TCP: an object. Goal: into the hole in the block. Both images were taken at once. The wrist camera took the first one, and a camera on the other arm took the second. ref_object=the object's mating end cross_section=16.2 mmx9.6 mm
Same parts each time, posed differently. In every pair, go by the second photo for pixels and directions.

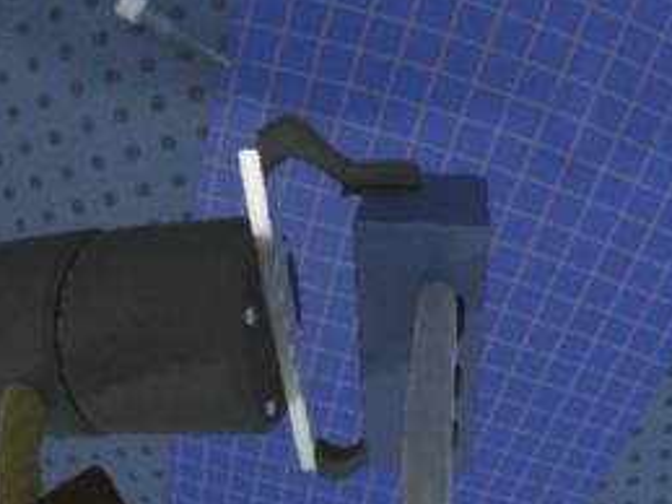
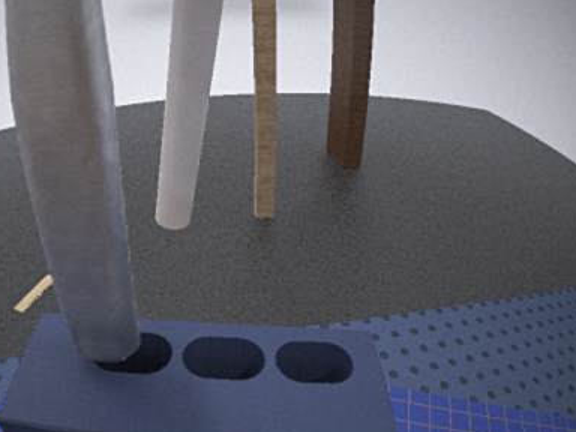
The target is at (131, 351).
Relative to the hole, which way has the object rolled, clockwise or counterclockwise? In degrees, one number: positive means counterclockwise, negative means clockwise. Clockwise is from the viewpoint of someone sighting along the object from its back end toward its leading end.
2
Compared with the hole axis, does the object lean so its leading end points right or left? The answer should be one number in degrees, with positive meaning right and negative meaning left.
0
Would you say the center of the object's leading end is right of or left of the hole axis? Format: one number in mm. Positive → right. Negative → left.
-5
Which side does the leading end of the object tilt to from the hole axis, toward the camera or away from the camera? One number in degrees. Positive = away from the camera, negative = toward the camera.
0

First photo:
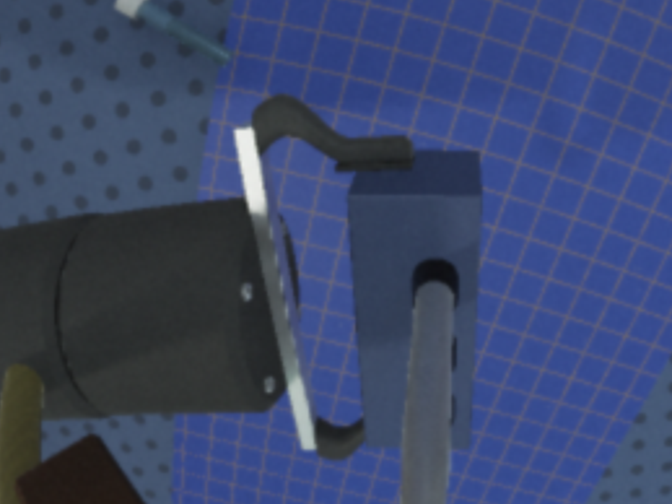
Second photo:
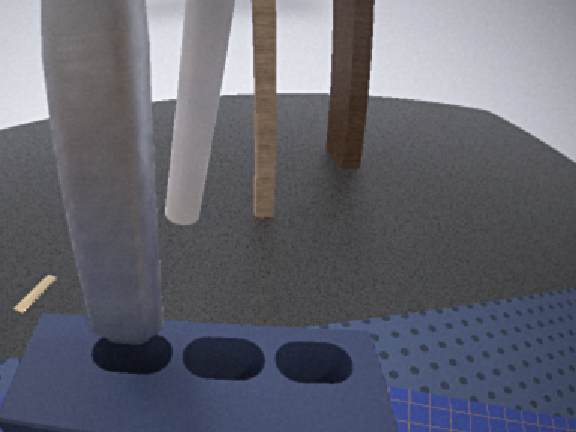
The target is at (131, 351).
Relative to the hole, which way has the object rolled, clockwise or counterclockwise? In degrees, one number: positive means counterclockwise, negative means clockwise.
0
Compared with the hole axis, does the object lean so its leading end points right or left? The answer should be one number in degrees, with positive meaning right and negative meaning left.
0
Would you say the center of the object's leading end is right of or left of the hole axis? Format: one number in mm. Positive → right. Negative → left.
0
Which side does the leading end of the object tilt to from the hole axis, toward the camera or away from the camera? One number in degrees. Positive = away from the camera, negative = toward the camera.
0

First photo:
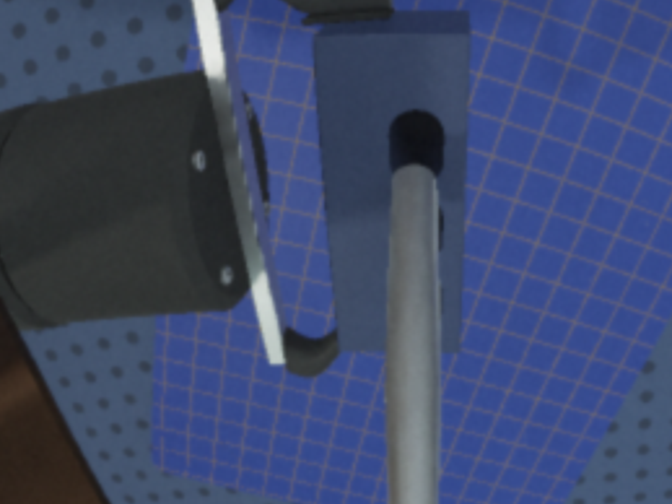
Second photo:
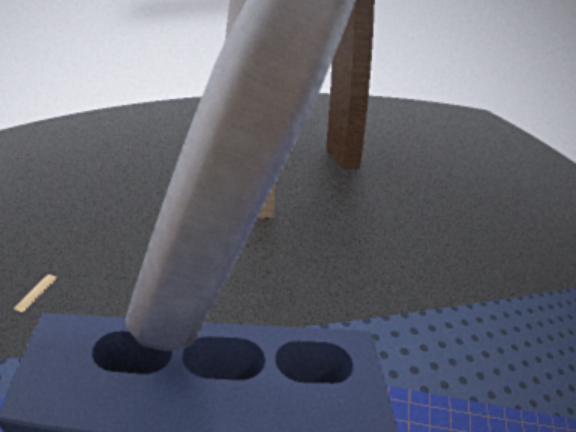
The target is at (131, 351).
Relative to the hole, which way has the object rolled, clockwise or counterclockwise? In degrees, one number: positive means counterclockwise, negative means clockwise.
5
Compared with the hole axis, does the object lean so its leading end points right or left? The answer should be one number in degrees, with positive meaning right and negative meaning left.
-19
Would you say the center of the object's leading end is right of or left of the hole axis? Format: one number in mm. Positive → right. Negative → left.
6

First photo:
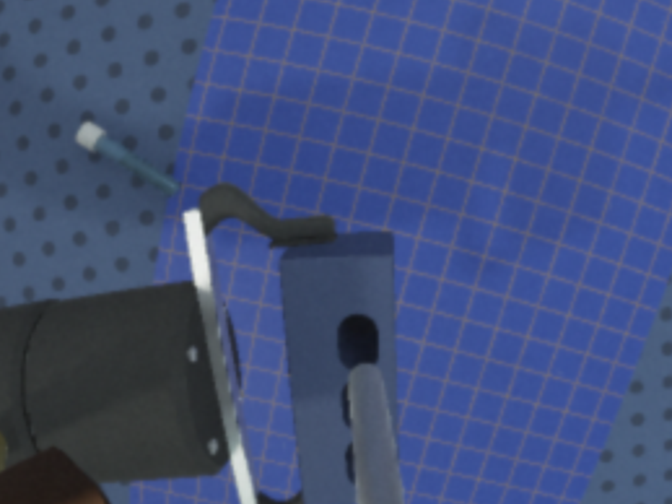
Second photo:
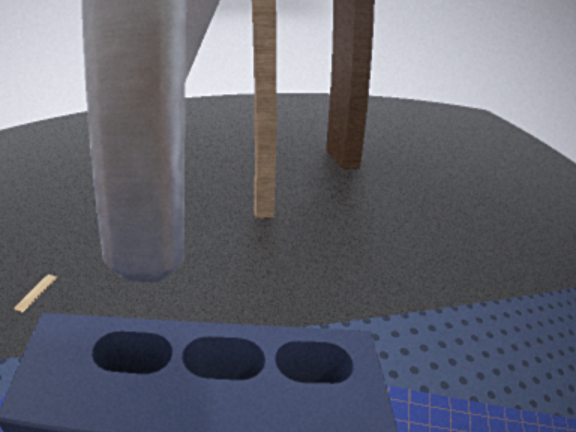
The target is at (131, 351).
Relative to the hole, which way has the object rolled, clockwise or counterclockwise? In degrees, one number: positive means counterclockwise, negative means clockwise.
0
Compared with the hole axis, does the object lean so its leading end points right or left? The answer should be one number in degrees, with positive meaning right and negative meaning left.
-1
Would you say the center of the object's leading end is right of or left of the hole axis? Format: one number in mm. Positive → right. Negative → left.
5
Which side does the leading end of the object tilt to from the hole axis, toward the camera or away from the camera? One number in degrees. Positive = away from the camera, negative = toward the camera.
-4

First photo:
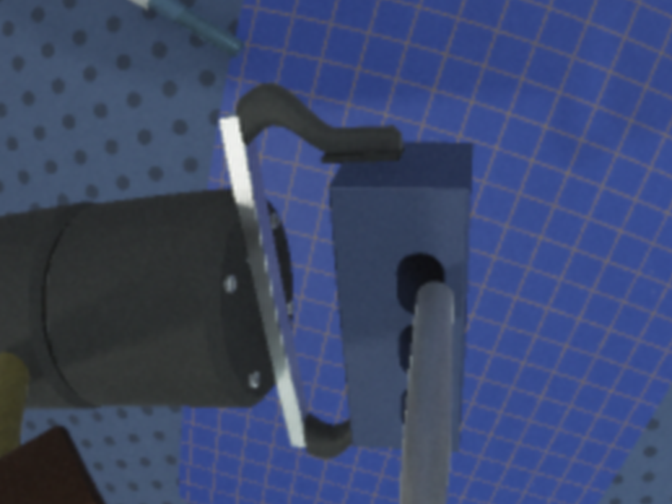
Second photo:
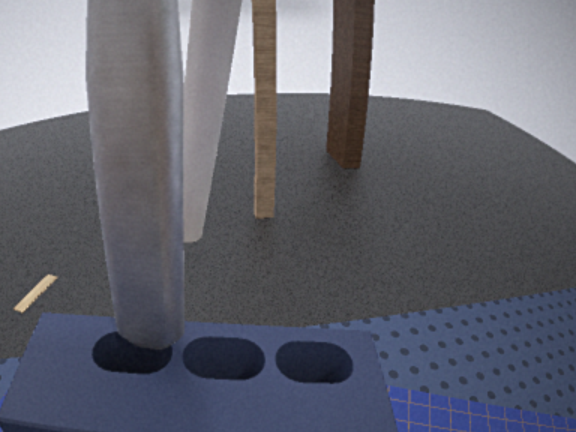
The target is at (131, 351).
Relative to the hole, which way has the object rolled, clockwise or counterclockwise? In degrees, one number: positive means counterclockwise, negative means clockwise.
-6
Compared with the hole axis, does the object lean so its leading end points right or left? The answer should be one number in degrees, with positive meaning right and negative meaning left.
-1
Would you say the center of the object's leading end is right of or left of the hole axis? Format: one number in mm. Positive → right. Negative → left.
5
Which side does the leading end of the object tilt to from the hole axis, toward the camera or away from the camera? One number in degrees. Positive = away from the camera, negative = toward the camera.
-3

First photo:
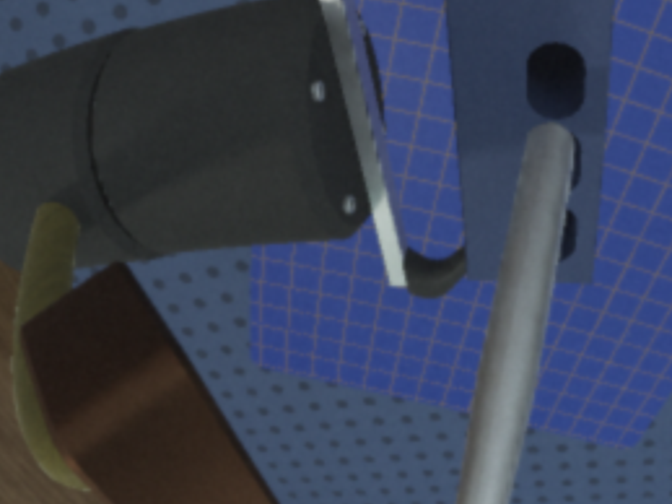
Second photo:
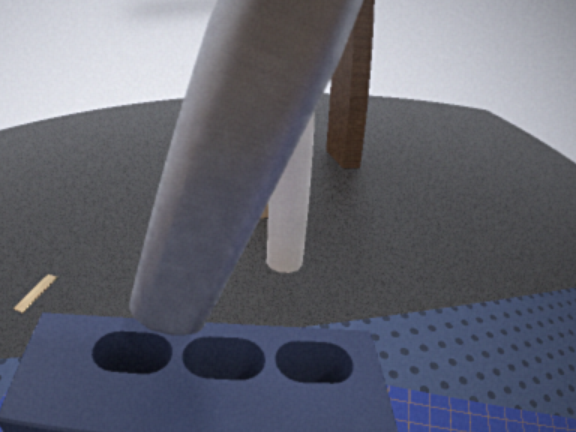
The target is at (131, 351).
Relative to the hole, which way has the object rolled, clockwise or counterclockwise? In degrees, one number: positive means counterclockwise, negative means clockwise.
0
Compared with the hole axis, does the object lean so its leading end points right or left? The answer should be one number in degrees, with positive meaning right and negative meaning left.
-13
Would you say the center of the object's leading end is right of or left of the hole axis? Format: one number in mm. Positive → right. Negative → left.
8
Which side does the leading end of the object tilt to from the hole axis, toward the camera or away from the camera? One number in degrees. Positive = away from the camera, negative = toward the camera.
12
